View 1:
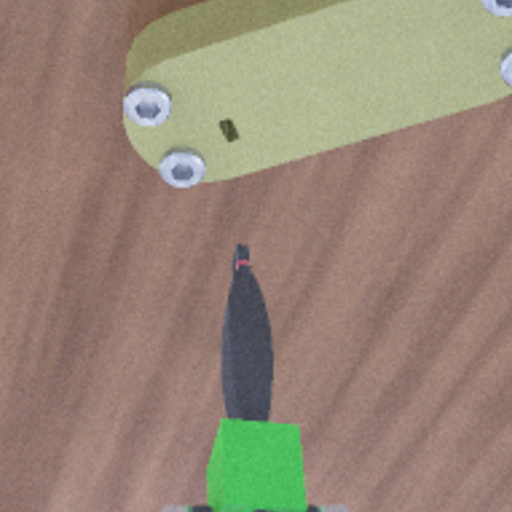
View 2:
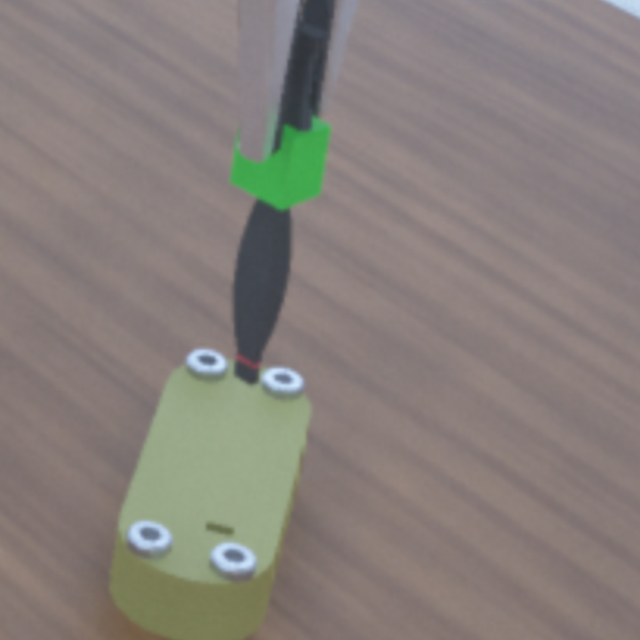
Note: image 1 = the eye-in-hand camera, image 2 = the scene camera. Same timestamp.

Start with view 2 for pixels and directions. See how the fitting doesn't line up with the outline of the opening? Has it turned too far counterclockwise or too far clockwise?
clockwise
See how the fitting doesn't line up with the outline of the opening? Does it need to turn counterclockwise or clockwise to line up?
counterclockwise
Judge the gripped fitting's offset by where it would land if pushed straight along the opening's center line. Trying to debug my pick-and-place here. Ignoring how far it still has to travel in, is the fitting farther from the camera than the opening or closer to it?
Farther
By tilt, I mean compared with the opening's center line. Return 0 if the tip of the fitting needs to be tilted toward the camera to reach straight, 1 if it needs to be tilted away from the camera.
1
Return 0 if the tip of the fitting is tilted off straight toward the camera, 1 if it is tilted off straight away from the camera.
0
